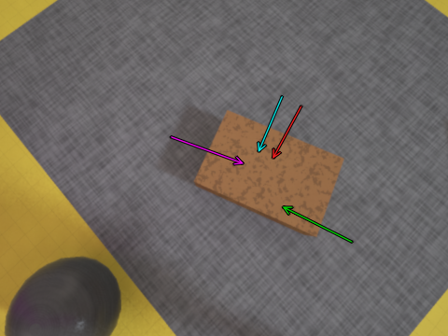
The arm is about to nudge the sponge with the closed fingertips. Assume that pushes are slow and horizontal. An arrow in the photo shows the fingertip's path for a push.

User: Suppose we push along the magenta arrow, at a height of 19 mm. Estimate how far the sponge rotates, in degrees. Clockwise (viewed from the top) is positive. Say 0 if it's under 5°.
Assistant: 0
